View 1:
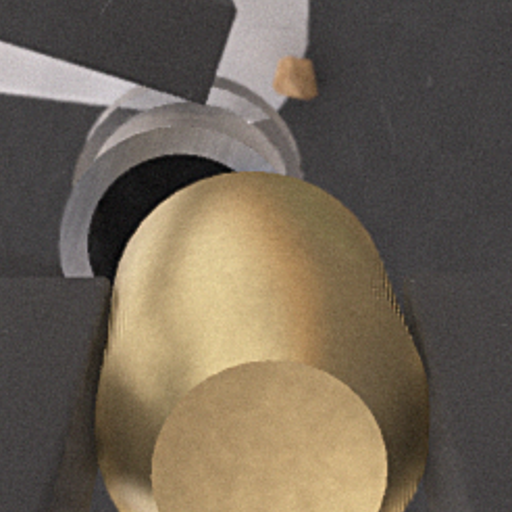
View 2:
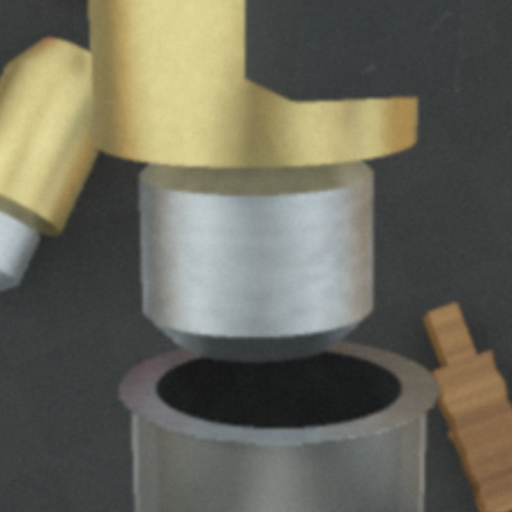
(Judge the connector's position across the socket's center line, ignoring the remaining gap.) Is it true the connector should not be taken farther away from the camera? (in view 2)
Yes
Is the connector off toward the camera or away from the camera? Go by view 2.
away from the camera
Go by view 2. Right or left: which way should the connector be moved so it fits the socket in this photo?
right
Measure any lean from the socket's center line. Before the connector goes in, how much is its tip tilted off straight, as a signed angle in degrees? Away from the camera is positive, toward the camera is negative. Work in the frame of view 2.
-2°
